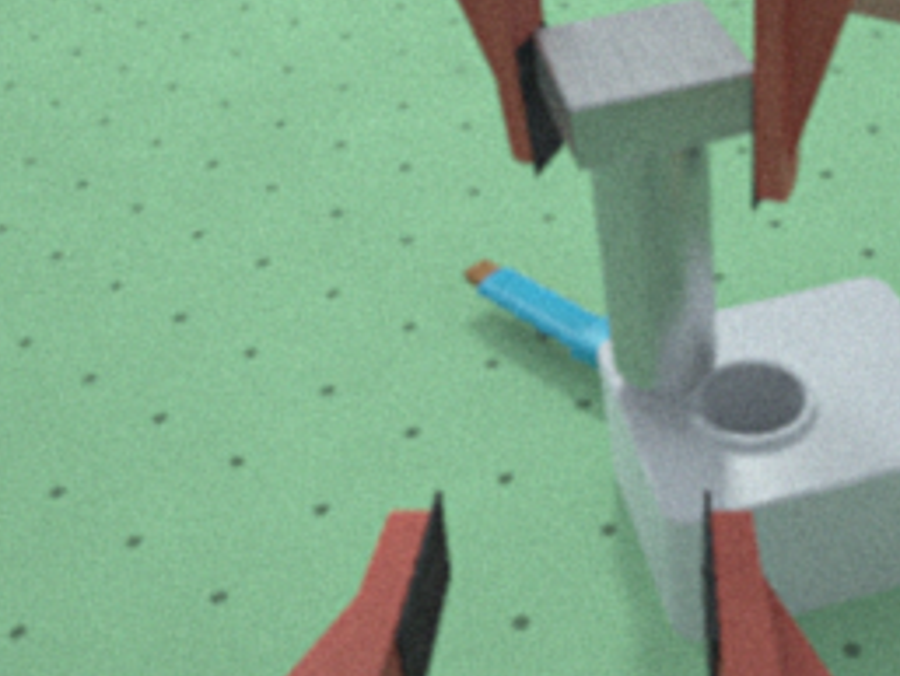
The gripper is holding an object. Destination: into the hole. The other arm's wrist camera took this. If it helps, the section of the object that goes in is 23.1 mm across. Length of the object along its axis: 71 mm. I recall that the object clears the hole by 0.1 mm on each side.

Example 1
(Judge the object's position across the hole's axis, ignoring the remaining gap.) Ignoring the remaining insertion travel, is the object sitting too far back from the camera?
Yes.
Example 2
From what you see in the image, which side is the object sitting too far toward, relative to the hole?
The left
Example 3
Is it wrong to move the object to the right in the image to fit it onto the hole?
No
